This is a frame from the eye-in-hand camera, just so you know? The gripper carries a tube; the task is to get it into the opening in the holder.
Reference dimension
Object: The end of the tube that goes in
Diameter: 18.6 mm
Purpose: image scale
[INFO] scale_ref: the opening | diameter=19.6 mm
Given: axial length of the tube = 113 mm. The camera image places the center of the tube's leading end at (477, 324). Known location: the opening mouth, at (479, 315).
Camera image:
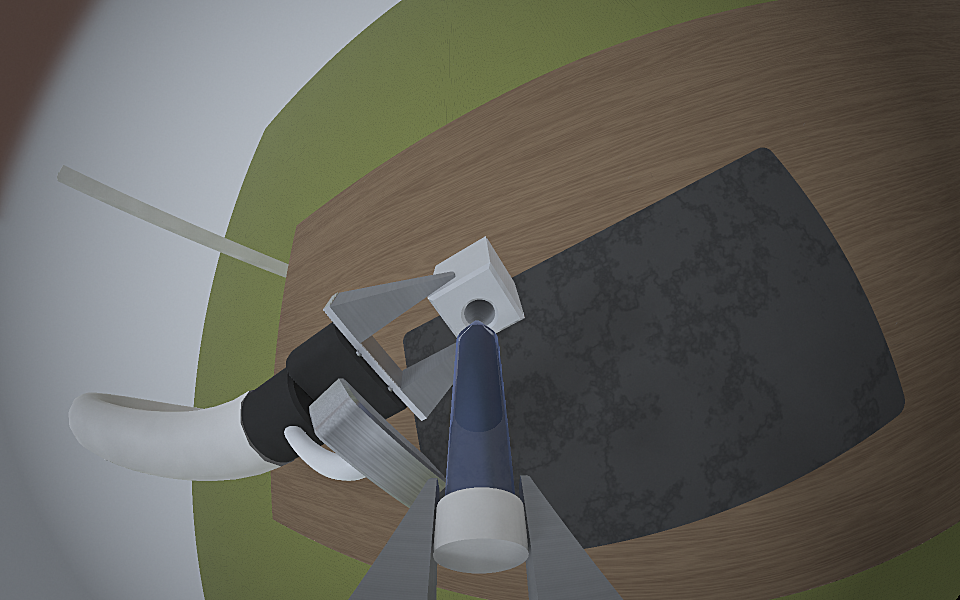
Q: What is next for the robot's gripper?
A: Move the tube 2 mm right and 20 mm to the far side. Then guide it straight in.

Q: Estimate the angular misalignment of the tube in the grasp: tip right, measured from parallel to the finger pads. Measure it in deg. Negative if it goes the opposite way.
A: 0.8

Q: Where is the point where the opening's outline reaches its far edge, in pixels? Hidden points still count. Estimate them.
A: (480, 328)

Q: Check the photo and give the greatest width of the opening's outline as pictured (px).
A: 31 px

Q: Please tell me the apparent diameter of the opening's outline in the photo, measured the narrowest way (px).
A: 28 px

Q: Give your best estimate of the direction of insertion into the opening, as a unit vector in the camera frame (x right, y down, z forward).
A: [-0.01, -0.42, 0.91]

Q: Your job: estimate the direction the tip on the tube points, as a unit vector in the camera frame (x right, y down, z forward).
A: [0.00, -0.42, 0.91]

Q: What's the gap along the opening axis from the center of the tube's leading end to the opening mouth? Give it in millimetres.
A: 48 mm

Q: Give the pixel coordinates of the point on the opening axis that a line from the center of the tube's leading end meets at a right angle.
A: (482, 359)

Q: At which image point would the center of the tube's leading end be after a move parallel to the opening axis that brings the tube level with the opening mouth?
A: (475, 285)
